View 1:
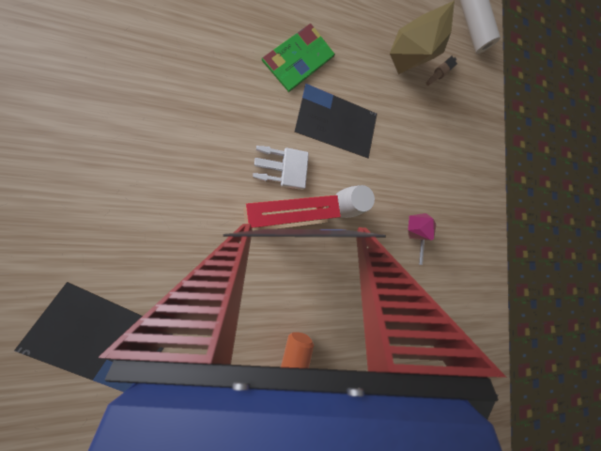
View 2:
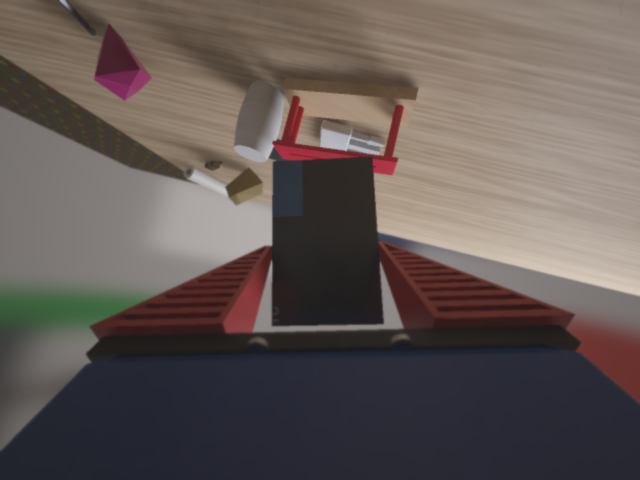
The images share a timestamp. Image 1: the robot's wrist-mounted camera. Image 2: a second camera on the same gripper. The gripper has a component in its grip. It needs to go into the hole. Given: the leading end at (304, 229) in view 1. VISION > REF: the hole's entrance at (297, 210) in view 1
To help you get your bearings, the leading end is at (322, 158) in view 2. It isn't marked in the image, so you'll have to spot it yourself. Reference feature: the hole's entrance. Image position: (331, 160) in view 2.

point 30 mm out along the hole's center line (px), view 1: (308, 204)
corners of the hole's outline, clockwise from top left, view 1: (263, 212), (328, 205), (329, 207), (263, 214)
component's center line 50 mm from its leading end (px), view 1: (304, 231)
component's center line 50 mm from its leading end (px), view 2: (324, 251)
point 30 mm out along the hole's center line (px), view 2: (319, 207)
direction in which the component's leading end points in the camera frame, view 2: [-0.03, -0.99, 0.15]
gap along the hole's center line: 7.4 mm
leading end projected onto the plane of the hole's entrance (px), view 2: (325, 146)
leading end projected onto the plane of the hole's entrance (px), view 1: (301, 230)

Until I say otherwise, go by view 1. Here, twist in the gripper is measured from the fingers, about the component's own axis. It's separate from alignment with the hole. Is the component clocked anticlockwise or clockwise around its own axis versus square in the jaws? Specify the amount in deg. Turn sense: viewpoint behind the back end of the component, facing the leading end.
anticlockwise, 2°

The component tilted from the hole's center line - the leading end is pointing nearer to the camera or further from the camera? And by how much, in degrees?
further, 16°

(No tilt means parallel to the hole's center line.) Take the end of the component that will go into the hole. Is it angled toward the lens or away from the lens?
Away from the lens

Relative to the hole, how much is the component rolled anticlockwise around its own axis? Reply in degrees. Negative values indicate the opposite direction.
-8

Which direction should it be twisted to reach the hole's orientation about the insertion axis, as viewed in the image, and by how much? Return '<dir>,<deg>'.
counterclockwise,8
